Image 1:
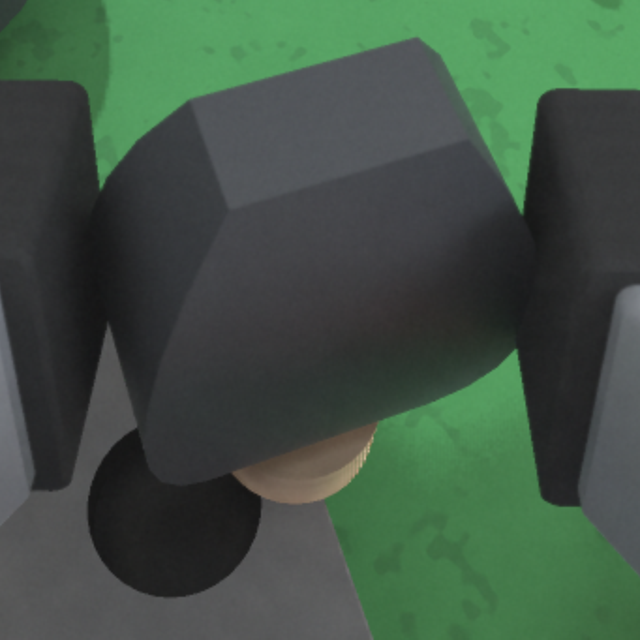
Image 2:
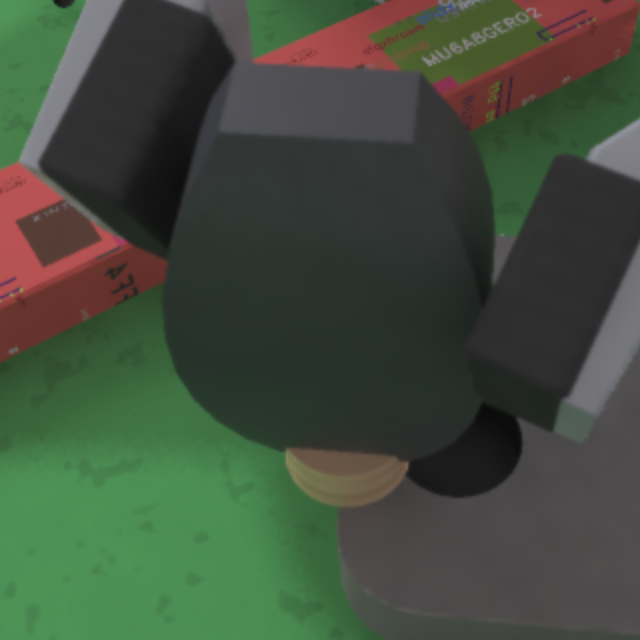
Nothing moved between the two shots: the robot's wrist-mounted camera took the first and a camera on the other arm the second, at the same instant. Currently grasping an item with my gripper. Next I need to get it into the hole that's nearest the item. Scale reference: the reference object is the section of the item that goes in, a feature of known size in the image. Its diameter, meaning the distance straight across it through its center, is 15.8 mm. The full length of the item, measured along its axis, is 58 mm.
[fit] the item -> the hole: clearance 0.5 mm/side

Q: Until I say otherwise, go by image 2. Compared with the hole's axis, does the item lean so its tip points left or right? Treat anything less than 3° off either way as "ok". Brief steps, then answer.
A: Tip at [348, 452]
50 mm back along its center line: [326, 175]
If it were straight, that would be at [328, 168]
The difference has a component of 1.0 px left
At about 11.9 px/mm, that's 1.0 / 11.9 = 0.1 mm
Its tail end leans asin(0.1 / 50) = 0° that way
Answer: ok
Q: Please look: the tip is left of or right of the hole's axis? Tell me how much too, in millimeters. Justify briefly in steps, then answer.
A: Tip at [348, 452], hole at [456, 438]
Gap along the axis ≈ 0.3 mm
Pushed straight in, it lands at [348, 453]
Its miss has a component of 107.4 px left
Scale that way ≈ 7.91 px/mm
Offset = 107.4 / 7.91 = 13.6 mm
Answer: left, 13.6 mm
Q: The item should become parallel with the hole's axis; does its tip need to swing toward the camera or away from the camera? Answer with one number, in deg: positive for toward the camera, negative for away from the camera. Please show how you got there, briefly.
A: If it were straight, the item would be seen about 28° from end-on
It's seen about 28° from end-on
Its tail end leans 28 - 28 = 0°
Answer: 0
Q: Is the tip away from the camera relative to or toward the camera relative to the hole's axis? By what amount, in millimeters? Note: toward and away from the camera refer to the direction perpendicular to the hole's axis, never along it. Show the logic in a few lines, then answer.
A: Image 2: tip at [348, 452], hole at [456, 438]
Image 1: tip at [294, 424], hole at [174, 503]
Let g be the gap along the axis, d the offset away from image 2's camera, and s the offset to the right in image 2
s ≈ -13.6 mm
In image 2 it looks -3.4 mm out along the axis: 0.49 g + 0.87 d + 0.09 s = -3.4
In image 1 it looks 4.5 mm out along the axis: 0.23 g - 0.96 d - 0.14 s = 4.5
Solving: g = 0.3 mm, d = -2.6 mm
Answer: toward, 2.6 mm
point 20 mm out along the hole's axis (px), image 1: [163, 445]
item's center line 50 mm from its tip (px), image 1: [320, 185]
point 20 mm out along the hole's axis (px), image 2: [466, 349]
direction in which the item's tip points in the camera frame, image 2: [0.03, 0.52, 0.85]
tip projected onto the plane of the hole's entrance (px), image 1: [294, 424]
